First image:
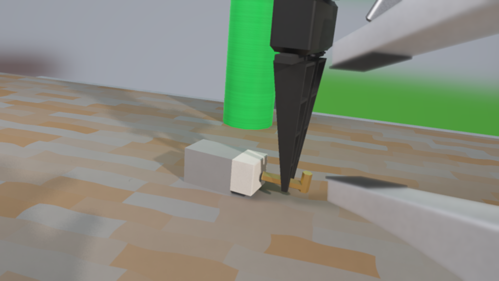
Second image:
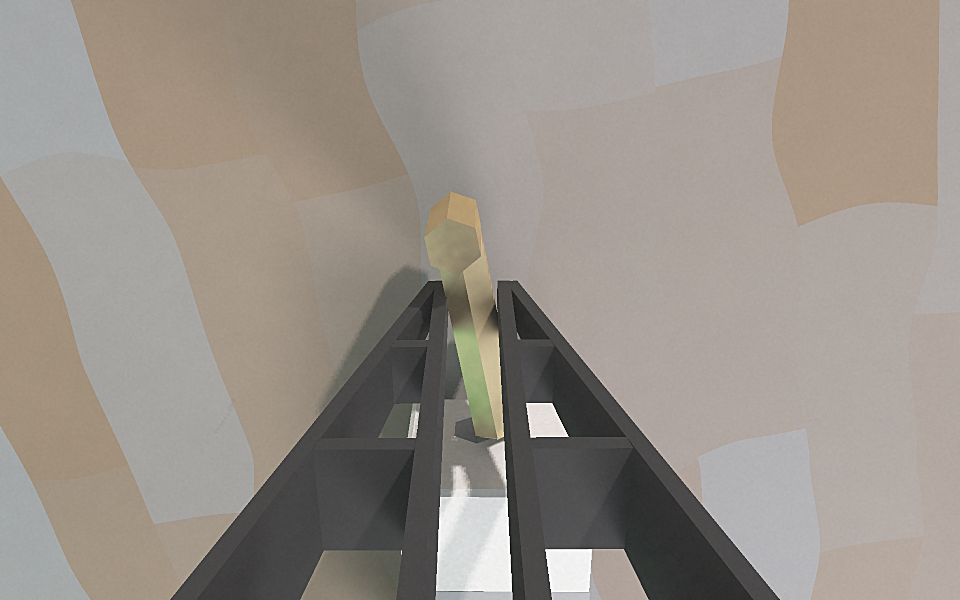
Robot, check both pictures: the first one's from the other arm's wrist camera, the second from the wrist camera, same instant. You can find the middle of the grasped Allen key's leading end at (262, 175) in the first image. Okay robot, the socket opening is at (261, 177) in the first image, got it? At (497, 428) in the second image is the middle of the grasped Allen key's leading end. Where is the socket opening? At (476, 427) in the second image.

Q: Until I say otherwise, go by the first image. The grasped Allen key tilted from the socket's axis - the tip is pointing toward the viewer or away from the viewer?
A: Toward
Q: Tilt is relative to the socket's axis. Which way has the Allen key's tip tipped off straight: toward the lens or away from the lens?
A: Toward the lens, by 12.0°.
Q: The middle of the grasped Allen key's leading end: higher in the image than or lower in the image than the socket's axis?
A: Higher
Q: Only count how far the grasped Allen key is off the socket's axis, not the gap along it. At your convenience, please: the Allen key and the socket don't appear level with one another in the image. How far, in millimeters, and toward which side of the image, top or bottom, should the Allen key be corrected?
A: Toward the bottom, 1.9 mm
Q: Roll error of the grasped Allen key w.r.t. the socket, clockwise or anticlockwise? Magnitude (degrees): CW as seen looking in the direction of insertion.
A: Anticlockwise, 1.0°
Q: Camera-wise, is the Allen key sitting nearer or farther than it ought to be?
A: nearer
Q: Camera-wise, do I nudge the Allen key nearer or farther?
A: farther
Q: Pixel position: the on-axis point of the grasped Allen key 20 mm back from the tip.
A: (284, 181)
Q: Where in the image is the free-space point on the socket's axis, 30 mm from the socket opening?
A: (292, 185)
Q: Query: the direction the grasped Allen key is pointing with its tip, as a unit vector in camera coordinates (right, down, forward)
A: [-0.96, -0.23, 0.17]
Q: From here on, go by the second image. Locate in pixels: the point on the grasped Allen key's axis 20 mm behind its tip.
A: (476, 324)
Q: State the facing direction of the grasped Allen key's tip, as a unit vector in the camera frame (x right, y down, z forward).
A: [0.19, 0.93, 0.33]
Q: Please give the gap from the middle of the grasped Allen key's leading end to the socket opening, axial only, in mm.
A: 2.3 mm
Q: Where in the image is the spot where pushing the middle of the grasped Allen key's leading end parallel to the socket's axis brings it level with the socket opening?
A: (497, 439)
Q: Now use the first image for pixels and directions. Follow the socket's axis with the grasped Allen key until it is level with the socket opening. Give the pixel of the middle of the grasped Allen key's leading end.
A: (260, 175)
